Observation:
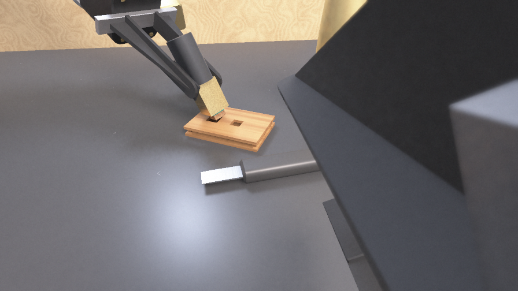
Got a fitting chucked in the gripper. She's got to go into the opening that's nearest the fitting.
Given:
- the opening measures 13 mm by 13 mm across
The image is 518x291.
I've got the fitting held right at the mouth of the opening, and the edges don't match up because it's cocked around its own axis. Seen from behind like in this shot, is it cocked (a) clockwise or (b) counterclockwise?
a
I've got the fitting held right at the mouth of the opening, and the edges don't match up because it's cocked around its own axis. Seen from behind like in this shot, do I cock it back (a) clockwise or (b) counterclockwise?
b
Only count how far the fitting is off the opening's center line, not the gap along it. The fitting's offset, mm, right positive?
4.3 mm
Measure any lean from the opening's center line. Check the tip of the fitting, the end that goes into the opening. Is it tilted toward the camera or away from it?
Toward the camera
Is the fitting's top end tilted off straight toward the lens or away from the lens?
Away from the lens, 11 degrees.
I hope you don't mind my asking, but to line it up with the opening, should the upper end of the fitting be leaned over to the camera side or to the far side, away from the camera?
Camera side
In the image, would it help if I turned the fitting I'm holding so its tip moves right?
No
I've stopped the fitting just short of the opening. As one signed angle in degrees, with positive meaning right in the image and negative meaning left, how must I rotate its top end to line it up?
19°
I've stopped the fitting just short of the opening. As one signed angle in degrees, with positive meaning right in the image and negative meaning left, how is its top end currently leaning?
-19°
